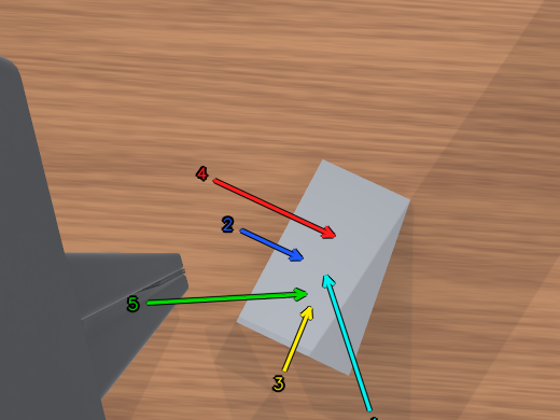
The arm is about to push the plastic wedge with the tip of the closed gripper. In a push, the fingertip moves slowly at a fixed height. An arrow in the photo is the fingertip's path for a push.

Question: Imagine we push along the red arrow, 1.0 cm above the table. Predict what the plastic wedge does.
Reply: It slides, and turns clockwise by about 35° (seen from above).
